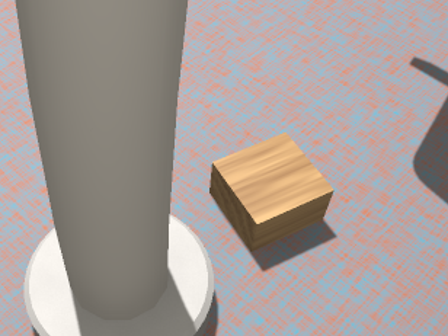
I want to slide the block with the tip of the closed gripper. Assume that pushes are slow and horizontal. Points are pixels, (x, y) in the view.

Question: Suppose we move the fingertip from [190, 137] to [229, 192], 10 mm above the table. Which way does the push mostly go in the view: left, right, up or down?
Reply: down

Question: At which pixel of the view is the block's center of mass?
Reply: [268, 191]

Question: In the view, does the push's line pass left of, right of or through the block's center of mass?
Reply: Left of it

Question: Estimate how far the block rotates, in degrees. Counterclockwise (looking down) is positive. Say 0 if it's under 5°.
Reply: 23
